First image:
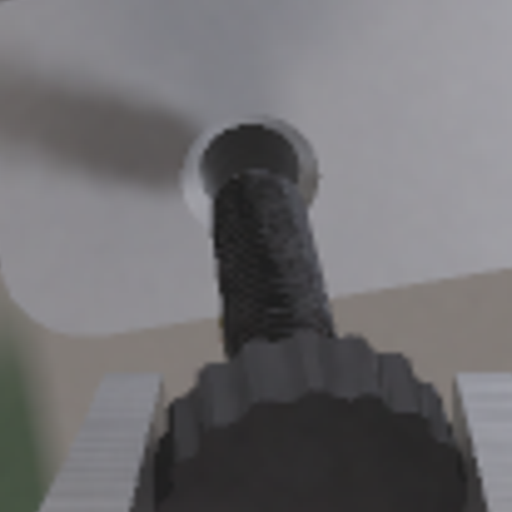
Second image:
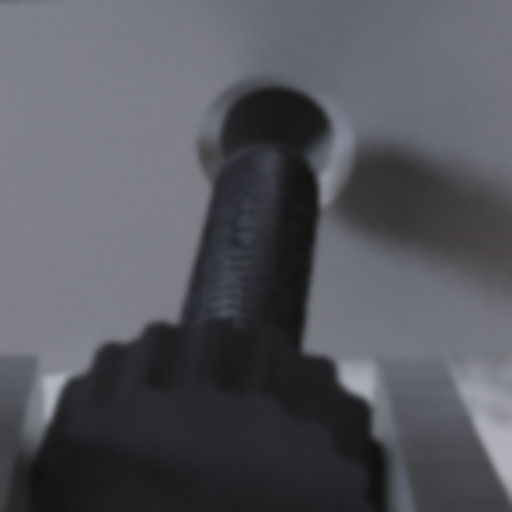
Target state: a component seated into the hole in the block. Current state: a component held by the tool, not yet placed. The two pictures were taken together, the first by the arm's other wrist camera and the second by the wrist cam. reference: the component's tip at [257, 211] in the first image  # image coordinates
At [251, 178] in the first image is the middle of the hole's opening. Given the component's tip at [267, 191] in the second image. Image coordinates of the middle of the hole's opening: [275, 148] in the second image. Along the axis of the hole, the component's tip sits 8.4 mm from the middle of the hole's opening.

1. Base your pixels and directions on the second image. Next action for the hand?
It's lined up and straight, so push it straight in.
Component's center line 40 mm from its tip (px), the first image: [299, 436]
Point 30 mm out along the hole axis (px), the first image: [277, 323]
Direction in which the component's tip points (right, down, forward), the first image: [-0.11, -0.57, 0.82]
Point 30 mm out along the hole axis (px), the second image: [244, 307]
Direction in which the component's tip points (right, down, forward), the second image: [0.11, -0.54, 0.83]
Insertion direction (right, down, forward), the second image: [0.11, -0.54, 0.83]
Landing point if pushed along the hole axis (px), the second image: [275, 152]
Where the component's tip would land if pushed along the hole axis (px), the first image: [250, 175]
